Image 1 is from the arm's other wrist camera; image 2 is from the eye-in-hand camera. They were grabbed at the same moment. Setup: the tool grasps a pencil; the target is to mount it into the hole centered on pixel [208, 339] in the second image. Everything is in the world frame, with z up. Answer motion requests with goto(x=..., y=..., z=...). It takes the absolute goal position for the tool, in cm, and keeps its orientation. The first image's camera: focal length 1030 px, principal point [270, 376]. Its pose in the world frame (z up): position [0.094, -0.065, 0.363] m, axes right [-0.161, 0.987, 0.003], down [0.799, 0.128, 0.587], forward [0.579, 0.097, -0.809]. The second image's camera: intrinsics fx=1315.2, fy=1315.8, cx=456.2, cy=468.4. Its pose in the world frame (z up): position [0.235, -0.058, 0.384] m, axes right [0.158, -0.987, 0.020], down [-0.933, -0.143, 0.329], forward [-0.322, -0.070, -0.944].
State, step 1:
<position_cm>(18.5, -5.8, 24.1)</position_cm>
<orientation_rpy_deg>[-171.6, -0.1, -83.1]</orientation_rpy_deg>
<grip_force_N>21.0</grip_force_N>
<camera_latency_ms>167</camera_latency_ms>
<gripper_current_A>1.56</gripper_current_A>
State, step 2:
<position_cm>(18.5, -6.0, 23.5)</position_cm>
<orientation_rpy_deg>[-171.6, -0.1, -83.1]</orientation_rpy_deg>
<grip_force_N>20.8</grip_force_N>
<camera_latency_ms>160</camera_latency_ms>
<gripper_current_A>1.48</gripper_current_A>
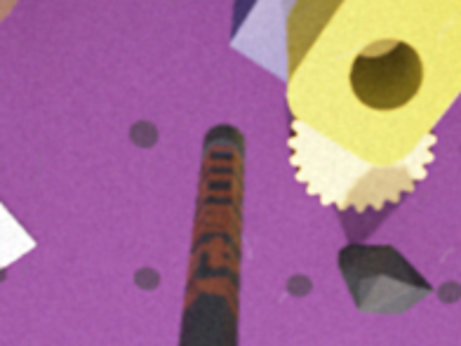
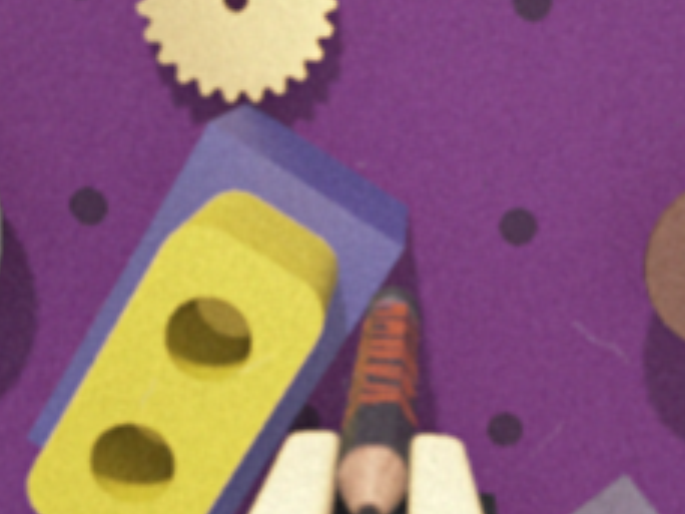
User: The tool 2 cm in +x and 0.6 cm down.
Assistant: goto(x=20.5, y=-6.0, z=22.9)

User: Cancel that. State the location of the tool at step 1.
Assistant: (18.5, -5.8, 24.1)
